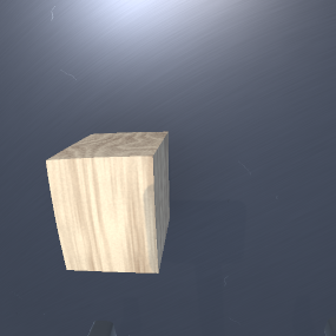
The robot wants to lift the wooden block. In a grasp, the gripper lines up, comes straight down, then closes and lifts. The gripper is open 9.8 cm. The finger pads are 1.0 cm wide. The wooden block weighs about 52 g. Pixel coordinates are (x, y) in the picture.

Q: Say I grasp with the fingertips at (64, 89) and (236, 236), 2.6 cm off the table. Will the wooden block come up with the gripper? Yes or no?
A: No
